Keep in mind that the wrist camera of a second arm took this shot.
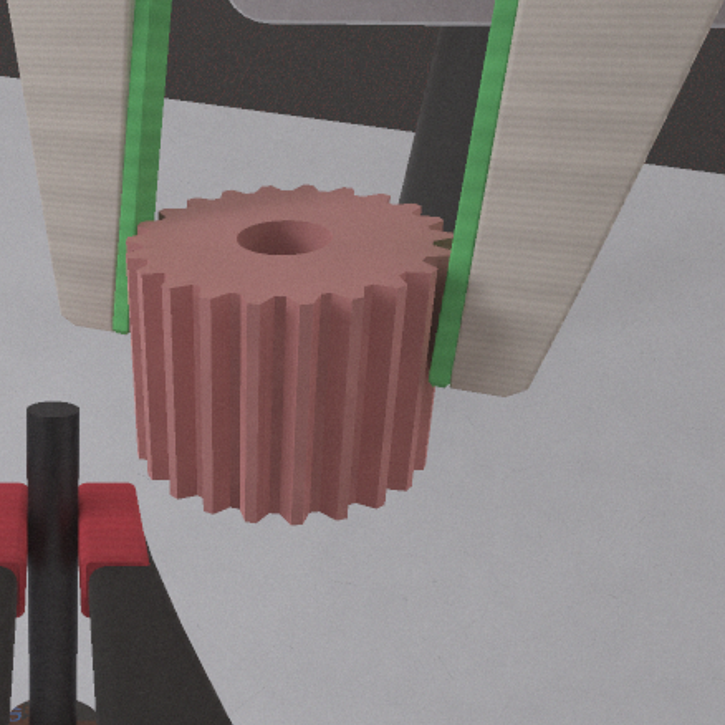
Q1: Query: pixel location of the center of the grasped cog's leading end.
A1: (278, 439)

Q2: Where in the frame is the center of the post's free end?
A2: (52, 409)

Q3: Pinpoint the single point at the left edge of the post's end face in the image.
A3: (26, 408)

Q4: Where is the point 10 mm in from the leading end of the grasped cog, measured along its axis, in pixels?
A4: (280, 342)

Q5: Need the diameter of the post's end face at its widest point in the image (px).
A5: 53

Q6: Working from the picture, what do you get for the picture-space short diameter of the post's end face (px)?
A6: 16

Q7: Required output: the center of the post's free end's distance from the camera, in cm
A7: 11.8 cm

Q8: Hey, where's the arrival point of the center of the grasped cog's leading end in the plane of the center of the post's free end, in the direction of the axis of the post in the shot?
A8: (274, 488)

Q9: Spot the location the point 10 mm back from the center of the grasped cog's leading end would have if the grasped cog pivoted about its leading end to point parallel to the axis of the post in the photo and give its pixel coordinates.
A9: (286, 333)

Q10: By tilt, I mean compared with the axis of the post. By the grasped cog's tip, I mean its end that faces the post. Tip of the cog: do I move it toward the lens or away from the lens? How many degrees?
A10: Toward the lens, 13°

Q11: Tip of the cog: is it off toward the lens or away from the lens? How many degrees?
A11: Away from the lens, 13°

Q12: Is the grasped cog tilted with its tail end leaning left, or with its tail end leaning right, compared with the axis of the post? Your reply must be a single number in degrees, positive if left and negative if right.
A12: 4

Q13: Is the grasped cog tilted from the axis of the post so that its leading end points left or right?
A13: Right

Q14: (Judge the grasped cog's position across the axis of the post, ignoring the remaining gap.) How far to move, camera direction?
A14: 22.6 mm away from the camera.

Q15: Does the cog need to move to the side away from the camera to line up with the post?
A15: Yes
